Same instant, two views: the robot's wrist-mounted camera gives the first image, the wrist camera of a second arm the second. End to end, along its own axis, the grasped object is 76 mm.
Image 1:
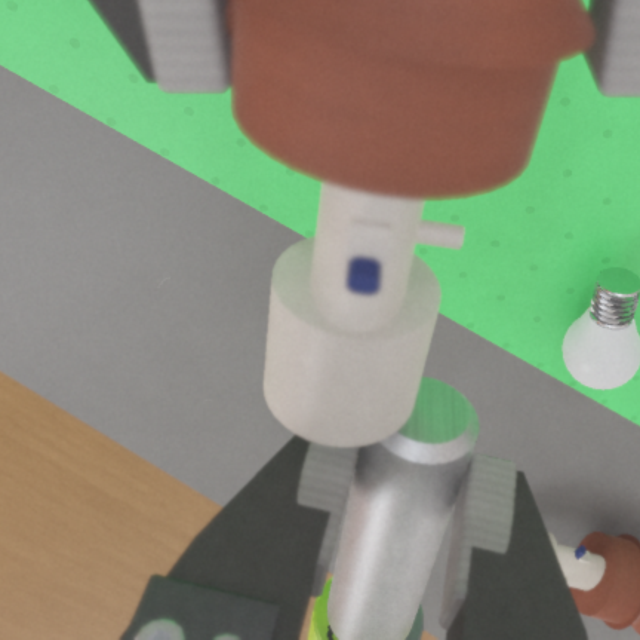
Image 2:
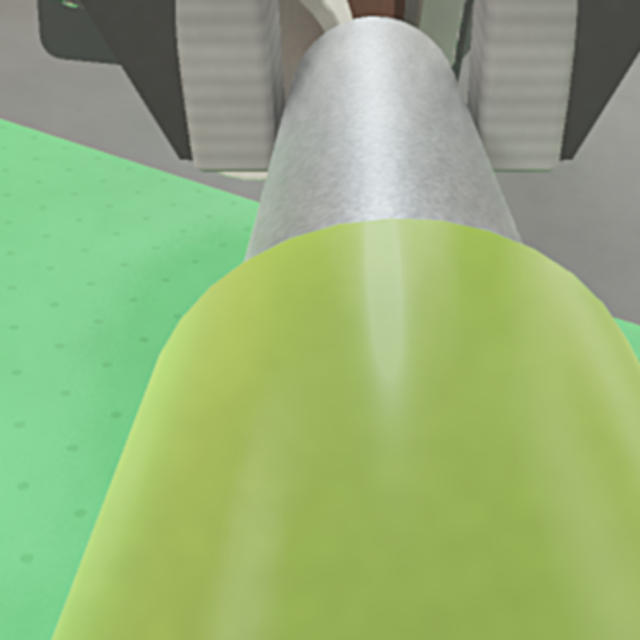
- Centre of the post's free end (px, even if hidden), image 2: (373, 104)
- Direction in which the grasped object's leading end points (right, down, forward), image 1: [-0.18, 0.78, 0.60]
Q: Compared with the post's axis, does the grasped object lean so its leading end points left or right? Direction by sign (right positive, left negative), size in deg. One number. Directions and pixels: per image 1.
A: 0
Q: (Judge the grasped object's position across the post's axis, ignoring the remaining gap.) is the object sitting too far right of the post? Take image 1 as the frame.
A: no
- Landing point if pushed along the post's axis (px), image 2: (246, 83)
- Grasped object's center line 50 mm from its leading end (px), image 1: (392, 76)
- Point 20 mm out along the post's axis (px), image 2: (371, 63)
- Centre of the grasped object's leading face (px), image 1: (340, 388)
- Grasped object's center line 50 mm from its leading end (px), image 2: (282, 3)
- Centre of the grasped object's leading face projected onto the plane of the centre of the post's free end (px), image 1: (338, 399)
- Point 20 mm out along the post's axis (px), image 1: (452, 312)
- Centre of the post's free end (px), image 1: (425, 408)
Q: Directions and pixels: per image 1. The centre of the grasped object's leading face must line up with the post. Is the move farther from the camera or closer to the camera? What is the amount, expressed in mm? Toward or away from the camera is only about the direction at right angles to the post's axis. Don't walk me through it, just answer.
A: Farther, 2 mm
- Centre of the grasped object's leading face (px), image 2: (248, 78)
